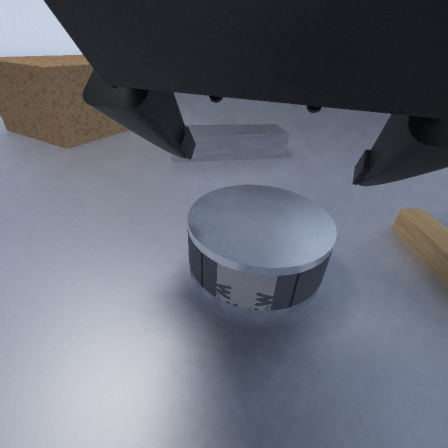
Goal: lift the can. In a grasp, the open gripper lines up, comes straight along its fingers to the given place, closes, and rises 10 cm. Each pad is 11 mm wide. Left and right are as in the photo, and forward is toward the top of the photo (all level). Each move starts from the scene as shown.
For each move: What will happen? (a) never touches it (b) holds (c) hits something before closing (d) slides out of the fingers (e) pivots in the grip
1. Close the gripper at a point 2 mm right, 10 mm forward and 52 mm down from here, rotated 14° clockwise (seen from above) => c
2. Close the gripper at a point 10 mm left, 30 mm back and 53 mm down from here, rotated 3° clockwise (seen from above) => b
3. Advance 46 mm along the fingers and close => d
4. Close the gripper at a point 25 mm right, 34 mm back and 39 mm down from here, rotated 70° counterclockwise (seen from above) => d
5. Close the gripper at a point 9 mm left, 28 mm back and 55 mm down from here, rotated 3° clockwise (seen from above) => b
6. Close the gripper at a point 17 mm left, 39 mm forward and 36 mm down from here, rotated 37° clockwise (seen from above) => c
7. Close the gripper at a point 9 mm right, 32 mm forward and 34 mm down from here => d
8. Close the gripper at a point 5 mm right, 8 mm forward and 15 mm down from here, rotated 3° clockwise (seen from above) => a
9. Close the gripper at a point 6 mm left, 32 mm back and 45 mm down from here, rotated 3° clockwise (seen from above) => b
